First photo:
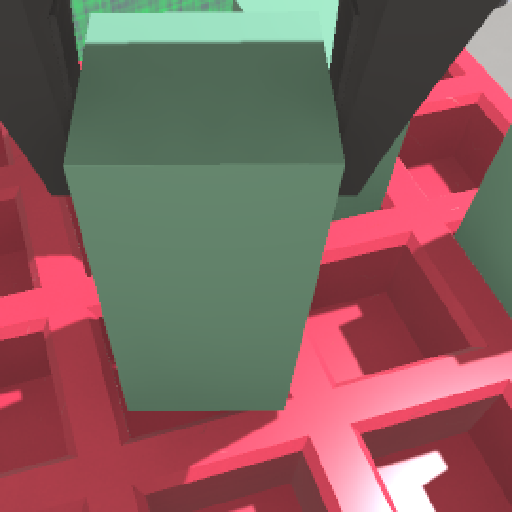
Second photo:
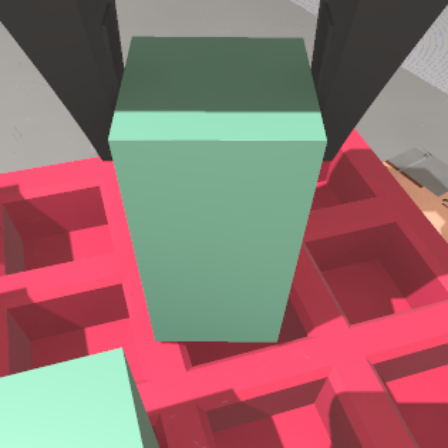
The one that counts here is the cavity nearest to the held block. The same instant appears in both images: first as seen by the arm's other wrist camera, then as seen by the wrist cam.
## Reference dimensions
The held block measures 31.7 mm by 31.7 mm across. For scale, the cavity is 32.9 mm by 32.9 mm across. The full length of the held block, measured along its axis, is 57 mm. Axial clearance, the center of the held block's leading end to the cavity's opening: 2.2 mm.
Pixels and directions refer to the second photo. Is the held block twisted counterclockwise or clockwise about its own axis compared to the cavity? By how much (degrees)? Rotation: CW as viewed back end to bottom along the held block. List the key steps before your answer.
Across its bottom, its midline runs from [159, 292] to [272, 293]
Matched to the cavity, that would run from [160, 306] to [269, 280]
So it's rolled about 17° clockwise
Answer: 17 degrees clockwise

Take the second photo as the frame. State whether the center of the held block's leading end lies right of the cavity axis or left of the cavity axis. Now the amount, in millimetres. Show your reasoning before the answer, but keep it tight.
Bottom at [216, 293], cavity at [232, 299]
Gap along the axis ≈ 2.2 mm
Pushed straight in, it lands at [216, 297]
Its miss has a component of 16.8 px left
Scale that way ≈ 3.52 px/mm
Offset = 16.8 / 3.52 = 4.8 mm
Answer: 4.8 mm left

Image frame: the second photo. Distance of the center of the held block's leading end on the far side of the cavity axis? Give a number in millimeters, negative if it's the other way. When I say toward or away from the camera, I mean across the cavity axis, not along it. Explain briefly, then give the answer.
The second photo: bottom at [216, 293], cavity at [232, 299]
The first photo: bottom at [206, 347], cavity at [184, 351]
Let g be the gap along the axis, d the offset away from the second photo's camera, and s the offset to the right in the second photo
s ≈ -4.8 mm
In the second photo it looks 1.5 mm out along the axis: 0.6 g + 0.8 d + 0.03 s = 1.5
In the first photo it looks 0.6 mm out along the axis: 0.58 g - 0.81 d + 0.09 s = 0.6
Solving: g = 2.3 mm, d = 0.4 mm
Answer: 0.4
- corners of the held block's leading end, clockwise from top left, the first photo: [137, 290], [275, 290], [284, 410], [128, 411]
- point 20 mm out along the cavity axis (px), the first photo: [180, 288]
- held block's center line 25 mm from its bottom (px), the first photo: [205, 263]
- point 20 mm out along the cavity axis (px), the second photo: [236, 250]
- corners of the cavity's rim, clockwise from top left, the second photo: [163, 269], [267, 246], [309, 332], [191, 363]
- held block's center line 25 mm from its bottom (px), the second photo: [216, 226]
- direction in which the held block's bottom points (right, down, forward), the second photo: [-0.01, 0.53, 0.85]
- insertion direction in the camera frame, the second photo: [-0.01, 0.53, 0.85]
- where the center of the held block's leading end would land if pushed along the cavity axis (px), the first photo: [206, 352]

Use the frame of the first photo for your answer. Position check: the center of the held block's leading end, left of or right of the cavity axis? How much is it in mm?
4.7 mm right

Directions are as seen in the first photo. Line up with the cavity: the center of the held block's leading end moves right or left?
left
